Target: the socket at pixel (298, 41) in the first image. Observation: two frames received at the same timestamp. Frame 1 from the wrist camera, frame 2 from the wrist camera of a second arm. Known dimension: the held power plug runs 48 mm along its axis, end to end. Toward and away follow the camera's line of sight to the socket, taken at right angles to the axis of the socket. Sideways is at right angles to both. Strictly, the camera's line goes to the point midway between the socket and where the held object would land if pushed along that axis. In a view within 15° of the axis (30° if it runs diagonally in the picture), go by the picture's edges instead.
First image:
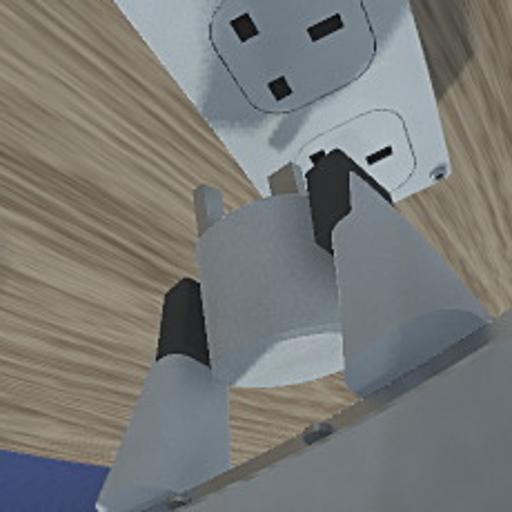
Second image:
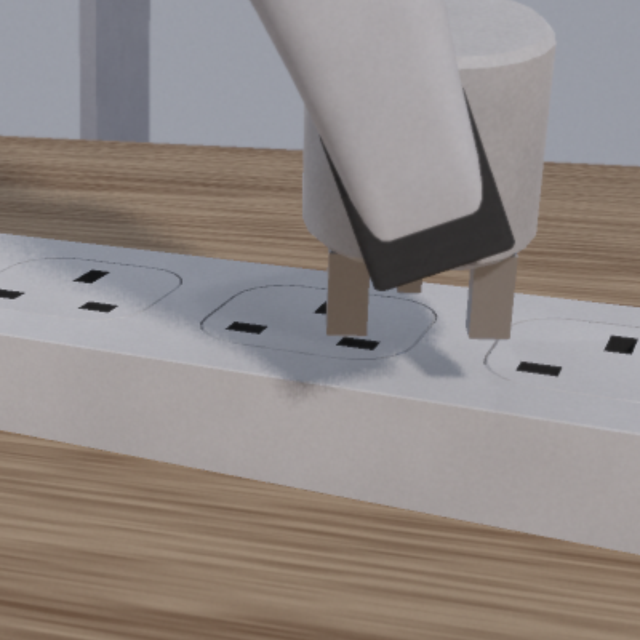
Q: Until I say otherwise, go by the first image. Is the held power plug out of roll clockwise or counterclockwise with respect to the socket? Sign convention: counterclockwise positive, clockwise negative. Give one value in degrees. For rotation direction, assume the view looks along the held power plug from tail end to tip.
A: 21.2
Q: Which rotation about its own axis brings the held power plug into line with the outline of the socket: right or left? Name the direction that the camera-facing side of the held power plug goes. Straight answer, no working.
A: right
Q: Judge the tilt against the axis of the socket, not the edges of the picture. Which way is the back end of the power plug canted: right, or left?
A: It's canted left.
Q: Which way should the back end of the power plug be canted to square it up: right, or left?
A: It should be canted right.
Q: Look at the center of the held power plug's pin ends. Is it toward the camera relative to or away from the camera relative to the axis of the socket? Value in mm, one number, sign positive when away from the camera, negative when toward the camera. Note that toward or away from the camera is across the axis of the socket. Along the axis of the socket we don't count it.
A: 26.7
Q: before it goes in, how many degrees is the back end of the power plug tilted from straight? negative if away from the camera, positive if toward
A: -4.9°
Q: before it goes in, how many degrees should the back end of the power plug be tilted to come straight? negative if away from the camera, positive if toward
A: +4.9°
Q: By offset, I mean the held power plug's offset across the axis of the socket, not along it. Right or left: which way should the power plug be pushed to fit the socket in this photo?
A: It should be pushed to the right.
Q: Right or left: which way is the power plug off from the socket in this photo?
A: It's off to the left.
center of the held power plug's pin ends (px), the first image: (262, 184)
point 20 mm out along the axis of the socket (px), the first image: (327, 92)
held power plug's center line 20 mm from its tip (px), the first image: (276, 252)
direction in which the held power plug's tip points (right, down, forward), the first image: [-0.13, -0.87, 0.48]
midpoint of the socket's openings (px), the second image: (318, 319)
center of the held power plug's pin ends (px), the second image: (410, 305)
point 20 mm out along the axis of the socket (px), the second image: (319, 219)
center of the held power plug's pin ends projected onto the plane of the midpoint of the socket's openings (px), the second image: (409, 385)
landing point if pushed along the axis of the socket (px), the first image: (248, 147)
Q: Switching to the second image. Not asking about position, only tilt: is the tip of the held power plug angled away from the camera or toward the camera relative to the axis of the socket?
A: away
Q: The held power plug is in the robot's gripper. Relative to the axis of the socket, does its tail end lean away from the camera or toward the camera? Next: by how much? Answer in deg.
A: toward, 9.0°
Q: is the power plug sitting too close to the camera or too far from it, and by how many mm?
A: too close to the camera, 31.5 mm
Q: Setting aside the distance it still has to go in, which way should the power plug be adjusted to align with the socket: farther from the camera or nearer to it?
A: Farther
